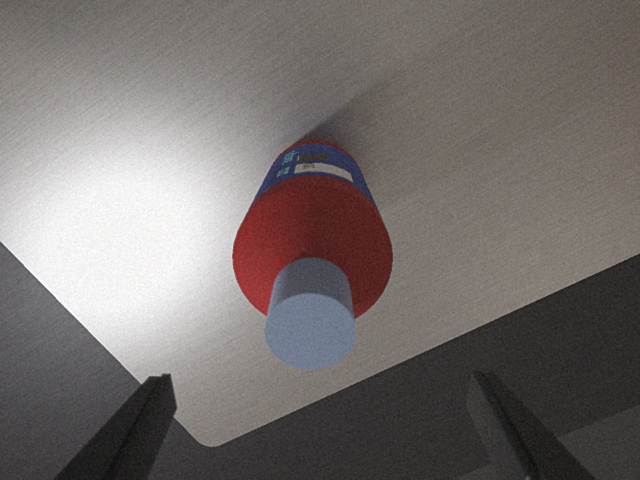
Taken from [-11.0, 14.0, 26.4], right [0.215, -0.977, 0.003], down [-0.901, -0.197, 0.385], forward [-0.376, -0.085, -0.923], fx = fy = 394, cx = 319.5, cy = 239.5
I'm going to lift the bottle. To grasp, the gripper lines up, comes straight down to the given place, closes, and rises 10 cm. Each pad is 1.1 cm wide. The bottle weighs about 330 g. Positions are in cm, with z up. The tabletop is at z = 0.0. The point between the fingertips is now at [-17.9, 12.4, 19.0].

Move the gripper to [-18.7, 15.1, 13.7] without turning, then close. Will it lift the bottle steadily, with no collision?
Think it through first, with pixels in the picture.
Open fingertips: [147, 288] and [340, 287]
Their height above the table: 13.7 cm
Way in: a finger hits the bottle at [346, 315].
Answer: No
